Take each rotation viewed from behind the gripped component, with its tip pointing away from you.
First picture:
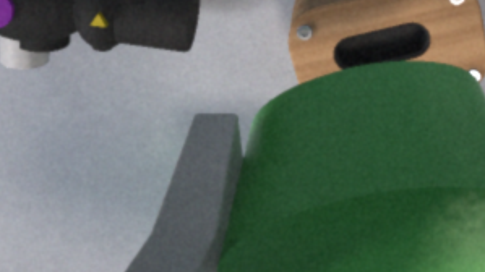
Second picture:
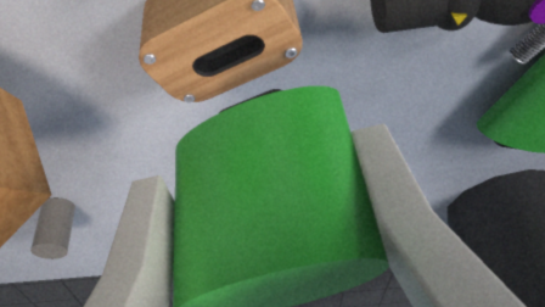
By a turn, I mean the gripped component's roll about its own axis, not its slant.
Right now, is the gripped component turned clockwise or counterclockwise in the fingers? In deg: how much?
12.0° counterclockwise
